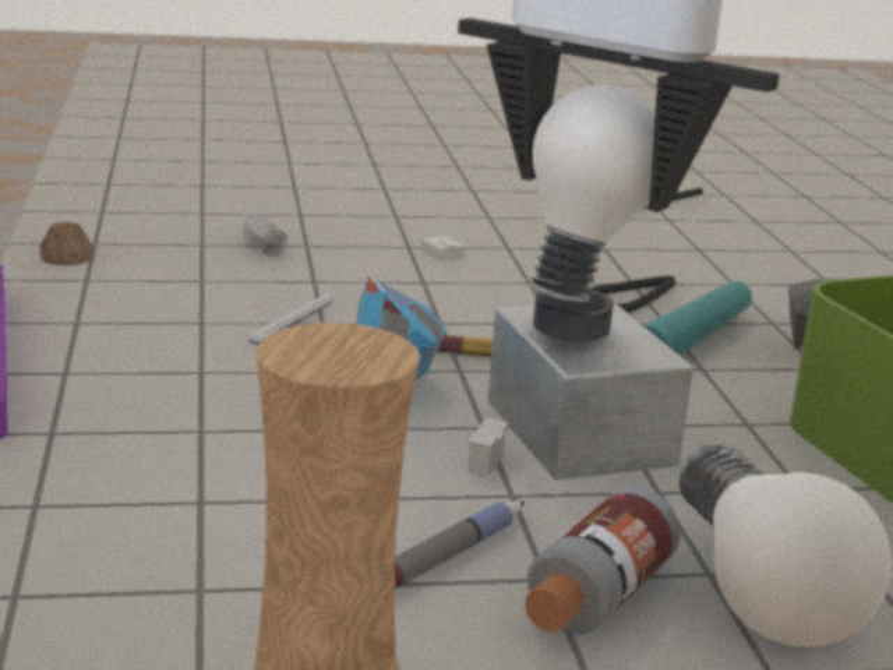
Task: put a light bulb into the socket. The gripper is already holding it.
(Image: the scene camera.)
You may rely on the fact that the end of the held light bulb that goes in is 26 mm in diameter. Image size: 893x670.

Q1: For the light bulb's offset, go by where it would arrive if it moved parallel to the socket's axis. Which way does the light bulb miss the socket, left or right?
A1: left
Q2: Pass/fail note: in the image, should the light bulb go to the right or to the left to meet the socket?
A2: To the right
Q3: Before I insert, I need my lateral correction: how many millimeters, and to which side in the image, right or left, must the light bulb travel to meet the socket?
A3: 6.9 mm, right
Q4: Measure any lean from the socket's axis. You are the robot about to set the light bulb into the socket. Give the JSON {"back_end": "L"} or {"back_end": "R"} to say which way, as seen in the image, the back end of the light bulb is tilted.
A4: {"back_end": "R"}
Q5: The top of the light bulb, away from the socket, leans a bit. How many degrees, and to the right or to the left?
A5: 11.3° to the right
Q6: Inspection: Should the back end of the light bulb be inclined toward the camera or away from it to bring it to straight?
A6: The back end should be inclined 12.2° toward the camera.
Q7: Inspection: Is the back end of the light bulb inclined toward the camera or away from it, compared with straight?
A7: The back end is inclined 12.2° away from the camera.
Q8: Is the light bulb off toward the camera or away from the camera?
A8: toward the camera
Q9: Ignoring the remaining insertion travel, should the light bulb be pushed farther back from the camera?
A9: Yes.
